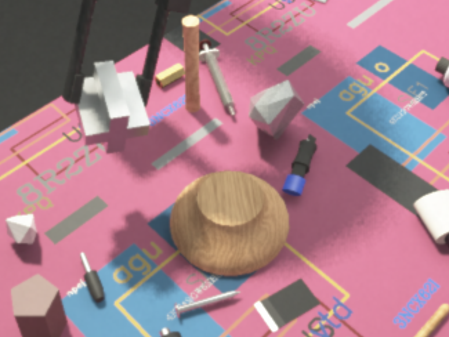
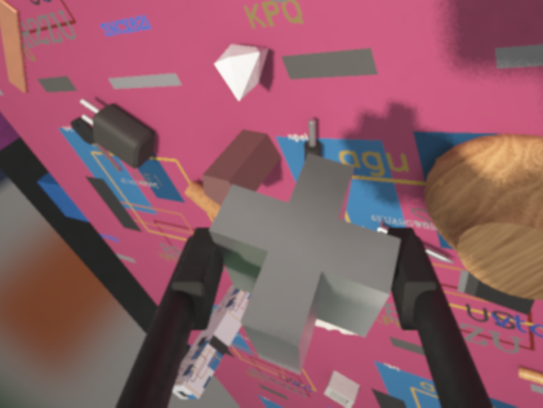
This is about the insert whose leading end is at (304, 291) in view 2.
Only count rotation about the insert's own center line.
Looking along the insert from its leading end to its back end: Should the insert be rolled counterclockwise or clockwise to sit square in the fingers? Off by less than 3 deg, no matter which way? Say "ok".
Clockwise
